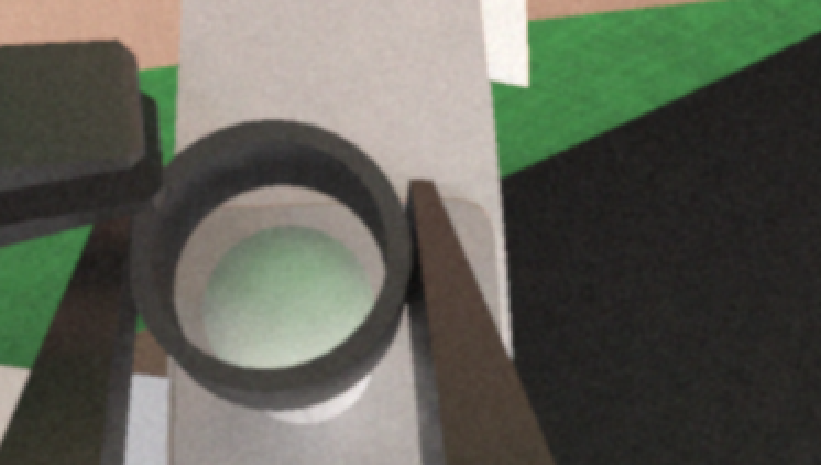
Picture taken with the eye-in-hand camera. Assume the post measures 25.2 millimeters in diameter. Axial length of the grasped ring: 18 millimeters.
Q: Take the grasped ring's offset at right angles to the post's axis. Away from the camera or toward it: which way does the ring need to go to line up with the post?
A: toward

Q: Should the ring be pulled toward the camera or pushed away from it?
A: pulled

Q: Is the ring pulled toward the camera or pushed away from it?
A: pushed
